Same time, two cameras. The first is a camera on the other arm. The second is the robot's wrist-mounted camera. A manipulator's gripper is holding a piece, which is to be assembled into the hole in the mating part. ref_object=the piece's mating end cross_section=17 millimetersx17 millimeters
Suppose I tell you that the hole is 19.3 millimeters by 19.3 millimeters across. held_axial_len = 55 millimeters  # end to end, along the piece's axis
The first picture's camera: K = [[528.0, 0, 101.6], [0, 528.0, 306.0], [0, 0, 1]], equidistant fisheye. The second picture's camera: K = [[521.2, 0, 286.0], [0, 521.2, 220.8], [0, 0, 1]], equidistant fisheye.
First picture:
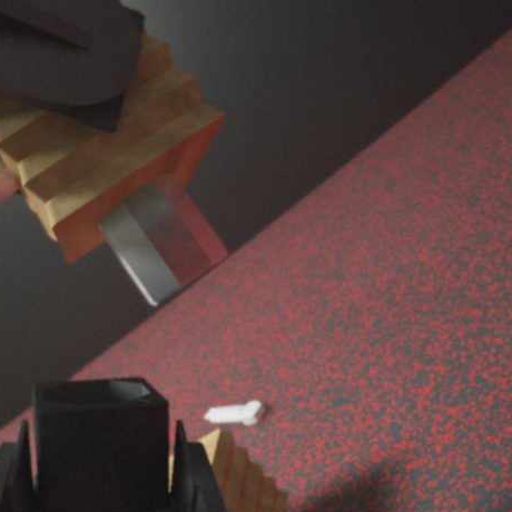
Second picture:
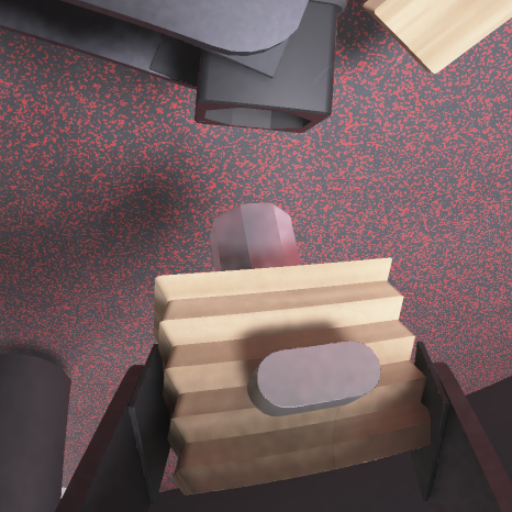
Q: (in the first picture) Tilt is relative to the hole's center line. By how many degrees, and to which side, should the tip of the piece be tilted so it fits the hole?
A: 33° to the left

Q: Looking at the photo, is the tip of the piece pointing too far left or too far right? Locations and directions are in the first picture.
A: It's pointing too far right.

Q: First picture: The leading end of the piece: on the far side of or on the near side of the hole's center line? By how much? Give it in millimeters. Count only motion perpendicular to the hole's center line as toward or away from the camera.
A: 6.2 mm to the far side

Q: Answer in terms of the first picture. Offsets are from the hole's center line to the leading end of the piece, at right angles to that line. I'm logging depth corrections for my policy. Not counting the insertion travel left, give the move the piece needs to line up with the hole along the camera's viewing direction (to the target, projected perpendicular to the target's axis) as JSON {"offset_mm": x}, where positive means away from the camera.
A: {"offset_mm": -6.2}

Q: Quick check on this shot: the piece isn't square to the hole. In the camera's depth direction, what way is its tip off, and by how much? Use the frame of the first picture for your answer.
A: Toward the camera, 4°

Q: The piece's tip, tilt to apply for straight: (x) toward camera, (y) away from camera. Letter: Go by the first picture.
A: y
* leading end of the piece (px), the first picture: [190, 281]
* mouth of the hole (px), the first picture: [95, 391]
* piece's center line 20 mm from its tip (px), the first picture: [131, 197]
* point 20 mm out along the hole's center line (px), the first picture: [90, 283]
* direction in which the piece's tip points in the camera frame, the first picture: [0.57, 0.82, -0.04]
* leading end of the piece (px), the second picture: [249, 222]
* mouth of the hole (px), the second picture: [256, 119]
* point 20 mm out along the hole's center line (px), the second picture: [248, 226]
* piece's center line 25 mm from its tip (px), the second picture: [269, 329]
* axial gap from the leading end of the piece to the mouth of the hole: 19.7 mm
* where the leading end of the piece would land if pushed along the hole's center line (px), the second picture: [255, 134]
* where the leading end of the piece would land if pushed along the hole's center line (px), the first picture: [192, 381]
